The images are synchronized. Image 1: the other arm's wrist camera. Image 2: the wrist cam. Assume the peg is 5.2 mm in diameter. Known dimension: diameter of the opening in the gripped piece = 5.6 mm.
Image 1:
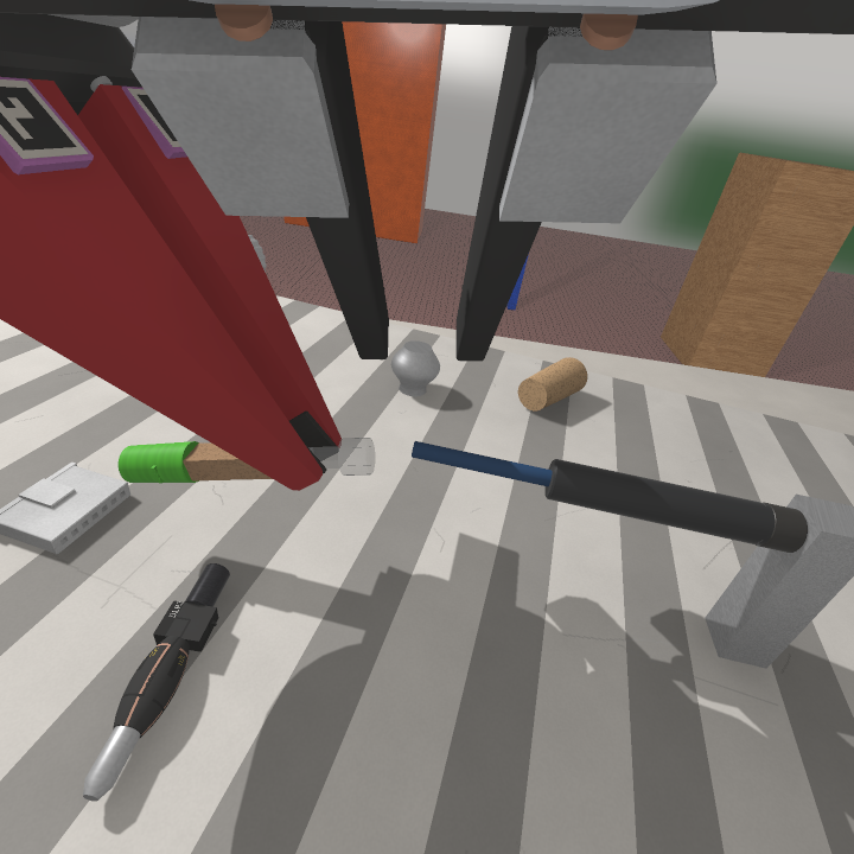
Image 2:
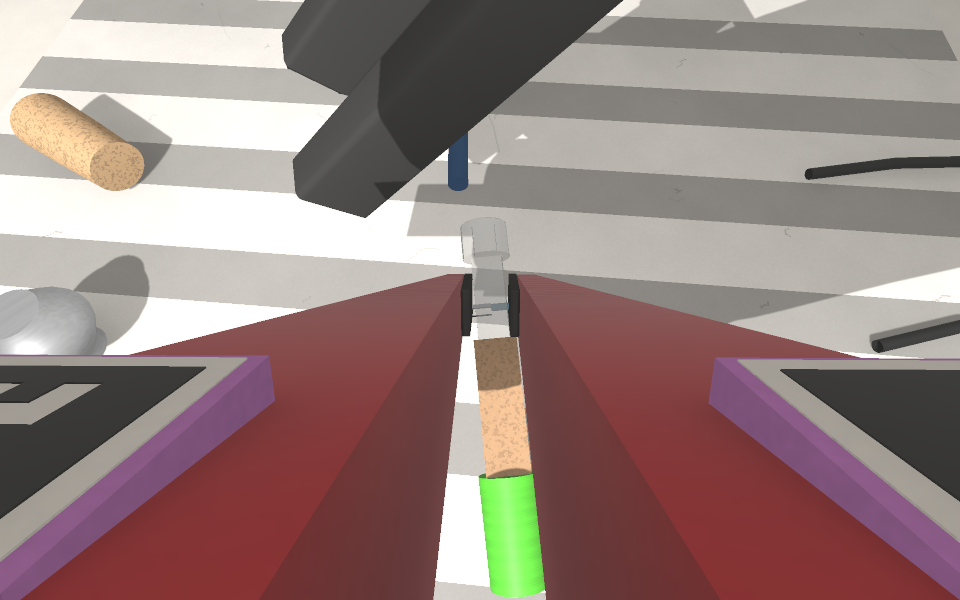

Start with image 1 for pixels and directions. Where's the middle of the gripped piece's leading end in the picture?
(370, 456)
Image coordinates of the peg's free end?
(413, 449)
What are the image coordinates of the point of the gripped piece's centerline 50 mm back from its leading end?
(217, 461)
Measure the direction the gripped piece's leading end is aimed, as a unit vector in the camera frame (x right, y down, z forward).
[0.99, -0.04, -0.15]
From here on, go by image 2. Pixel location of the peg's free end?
(458, 184)
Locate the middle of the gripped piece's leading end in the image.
(482, 225)
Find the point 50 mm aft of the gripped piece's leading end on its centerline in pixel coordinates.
(504, 436)
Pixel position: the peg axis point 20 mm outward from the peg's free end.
(457, 251)
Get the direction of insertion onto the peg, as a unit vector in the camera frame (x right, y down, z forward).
[-0.02, -0.89, 0.45]
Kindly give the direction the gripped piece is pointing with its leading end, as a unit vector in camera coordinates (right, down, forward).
[-0.09, -0.97, 0.21]
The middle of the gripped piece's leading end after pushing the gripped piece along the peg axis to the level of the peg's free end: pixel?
(482, 187)
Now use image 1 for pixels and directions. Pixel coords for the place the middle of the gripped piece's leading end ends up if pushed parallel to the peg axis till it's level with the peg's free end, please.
(408, 464)
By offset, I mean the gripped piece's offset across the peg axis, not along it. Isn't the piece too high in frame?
No
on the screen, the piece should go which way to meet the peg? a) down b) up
b
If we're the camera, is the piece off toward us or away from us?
toward us
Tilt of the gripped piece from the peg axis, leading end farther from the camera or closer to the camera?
closer
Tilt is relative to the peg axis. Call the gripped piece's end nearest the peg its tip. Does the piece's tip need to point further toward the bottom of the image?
Yes
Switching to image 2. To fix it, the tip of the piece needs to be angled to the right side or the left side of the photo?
It needs to be angled to the right side.
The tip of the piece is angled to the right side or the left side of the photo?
It is angled to the left side.
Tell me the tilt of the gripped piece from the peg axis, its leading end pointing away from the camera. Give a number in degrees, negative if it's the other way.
-14
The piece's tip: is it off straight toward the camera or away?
Toward, by 14°.
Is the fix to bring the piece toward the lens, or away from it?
Toward the lens, 1.3 mm.
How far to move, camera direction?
1.3 mm toward the camera.
